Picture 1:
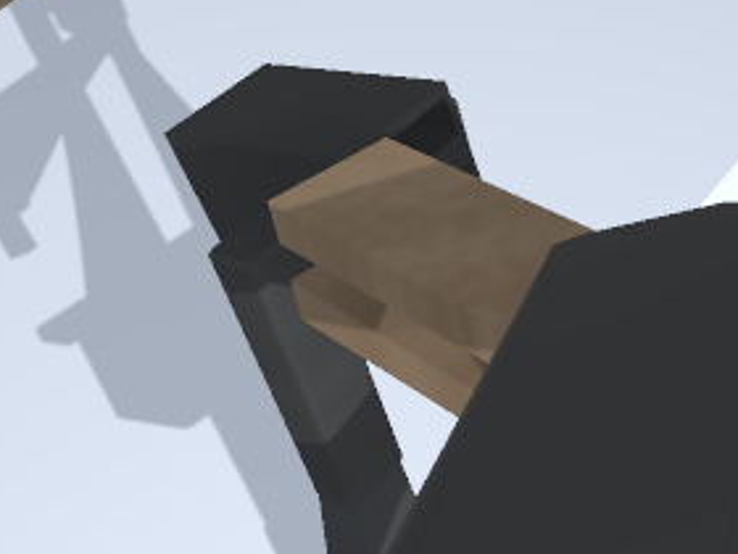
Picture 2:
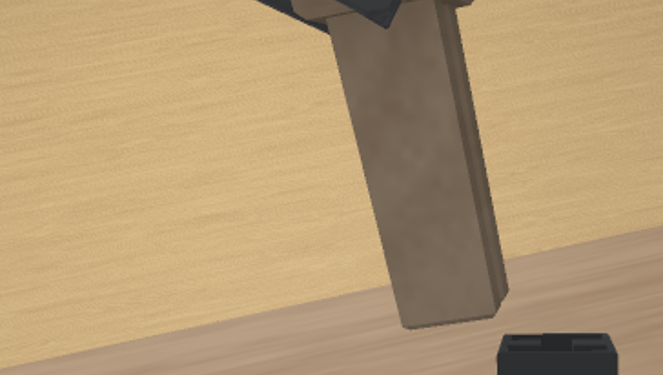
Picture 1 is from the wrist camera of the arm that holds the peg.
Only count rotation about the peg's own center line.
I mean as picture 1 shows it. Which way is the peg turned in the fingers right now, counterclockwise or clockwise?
clockwise
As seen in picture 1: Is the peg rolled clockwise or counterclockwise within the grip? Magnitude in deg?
7° clockwise
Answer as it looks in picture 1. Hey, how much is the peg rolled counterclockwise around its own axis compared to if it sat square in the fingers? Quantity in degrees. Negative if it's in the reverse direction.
-7
